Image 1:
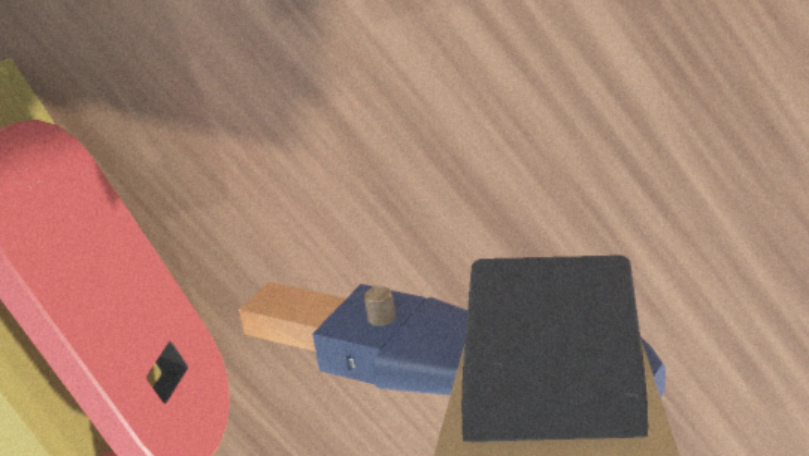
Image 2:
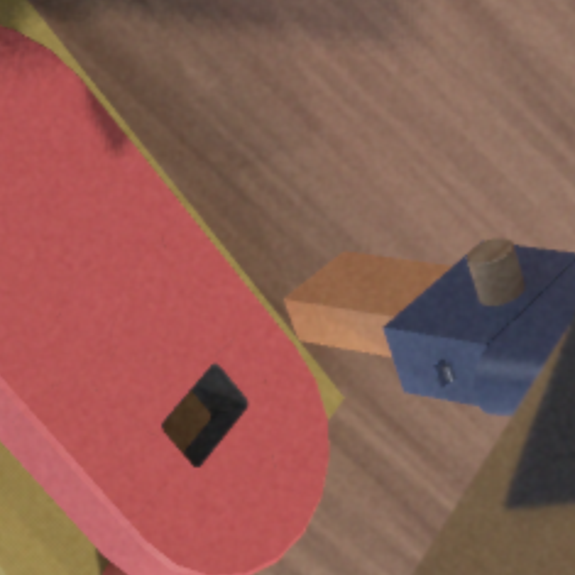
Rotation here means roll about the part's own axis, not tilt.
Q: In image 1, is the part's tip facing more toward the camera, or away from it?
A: Away
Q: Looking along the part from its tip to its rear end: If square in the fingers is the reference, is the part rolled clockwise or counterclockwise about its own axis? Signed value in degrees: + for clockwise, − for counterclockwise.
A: 6.4
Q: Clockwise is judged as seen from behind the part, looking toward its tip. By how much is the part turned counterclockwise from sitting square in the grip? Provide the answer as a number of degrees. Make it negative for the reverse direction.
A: 6.4
